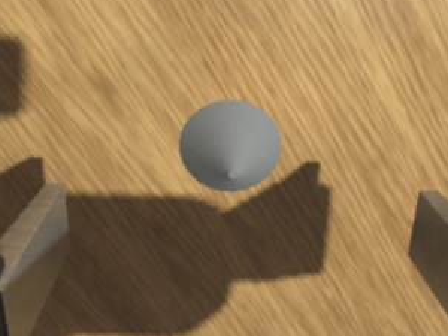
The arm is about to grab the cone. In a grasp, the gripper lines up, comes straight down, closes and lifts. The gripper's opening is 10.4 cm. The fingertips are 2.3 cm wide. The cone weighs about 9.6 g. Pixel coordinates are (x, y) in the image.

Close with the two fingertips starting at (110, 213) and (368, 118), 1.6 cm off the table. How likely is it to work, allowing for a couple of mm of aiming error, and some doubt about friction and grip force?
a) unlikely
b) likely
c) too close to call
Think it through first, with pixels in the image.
Way in: clear.
The fingers overlap it by 0.5 cm from their tips.
They meet a corner or a slope.
That's too steep for friction to hold.
Answer: a
